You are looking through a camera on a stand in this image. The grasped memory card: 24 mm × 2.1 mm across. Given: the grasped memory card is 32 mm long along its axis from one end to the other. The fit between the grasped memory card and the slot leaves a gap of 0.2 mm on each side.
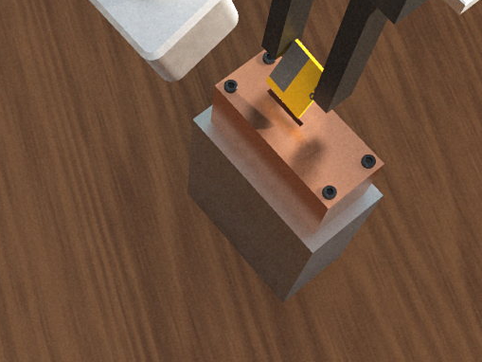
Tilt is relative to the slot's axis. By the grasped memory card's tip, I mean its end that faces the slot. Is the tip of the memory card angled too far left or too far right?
Too far left
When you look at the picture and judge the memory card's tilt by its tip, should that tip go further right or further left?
The tip should go further right.
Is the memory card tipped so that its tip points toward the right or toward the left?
Its tip points toward the left.
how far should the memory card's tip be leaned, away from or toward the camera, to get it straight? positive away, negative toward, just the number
+13.1°
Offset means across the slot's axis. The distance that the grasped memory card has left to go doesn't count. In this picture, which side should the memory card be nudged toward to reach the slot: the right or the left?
It should be nudged toward the right.
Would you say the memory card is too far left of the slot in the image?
Yes
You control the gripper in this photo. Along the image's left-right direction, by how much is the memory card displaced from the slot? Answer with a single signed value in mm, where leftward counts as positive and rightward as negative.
+2.2 mm
